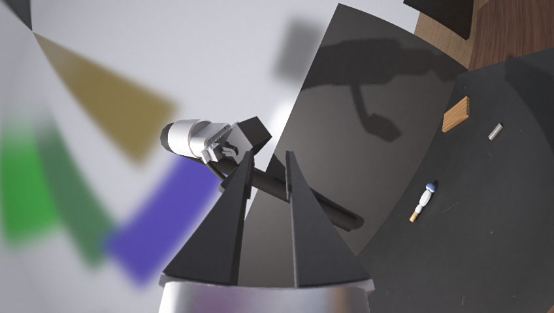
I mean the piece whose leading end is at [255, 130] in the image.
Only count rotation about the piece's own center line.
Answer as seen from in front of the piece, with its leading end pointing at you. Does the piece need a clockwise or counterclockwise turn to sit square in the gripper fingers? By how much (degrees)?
counterclockwise, 15.3 degrees
